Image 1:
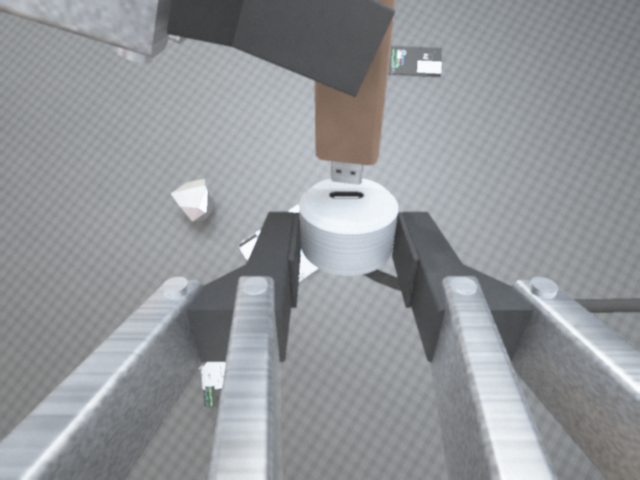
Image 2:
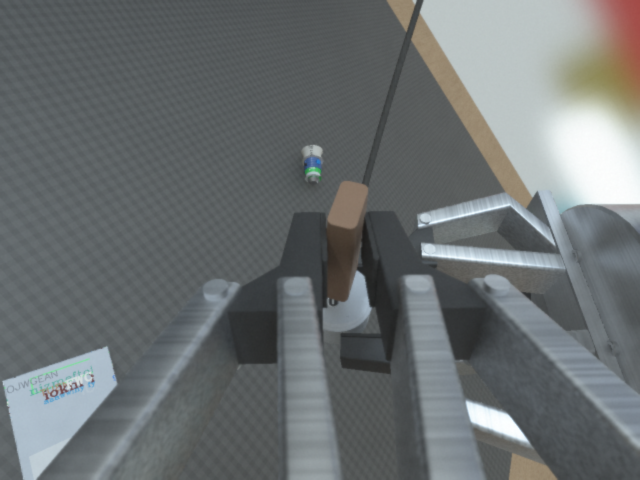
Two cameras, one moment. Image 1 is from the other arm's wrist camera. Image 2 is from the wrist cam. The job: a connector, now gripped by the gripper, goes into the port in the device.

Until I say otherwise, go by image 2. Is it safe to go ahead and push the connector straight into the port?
No. Roll the connector 14° counterclockwise, as seen from its rear end. Shift the connector 2.6 mm left. Then guide it straight in.

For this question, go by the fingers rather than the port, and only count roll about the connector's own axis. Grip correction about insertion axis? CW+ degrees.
-19°
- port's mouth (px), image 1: [346, 195]
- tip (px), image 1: [346, 181]
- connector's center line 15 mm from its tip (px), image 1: [349, 124]
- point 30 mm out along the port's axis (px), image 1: [351, 79]
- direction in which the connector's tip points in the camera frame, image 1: [0.00, 0.80, 0.60]
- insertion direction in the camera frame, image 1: [0.00, 0.80, 0.61]
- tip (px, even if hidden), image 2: [341, 289]
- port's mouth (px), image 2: [333, 294]
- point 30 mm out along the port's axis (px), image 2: [335, 253]
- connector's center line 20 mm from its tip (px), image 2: [343, 261]
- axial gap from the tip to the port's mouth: 5.7 mm
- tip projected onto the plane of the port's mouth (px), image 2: [340, 296]
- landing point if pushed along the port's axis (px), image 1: [345, 200]
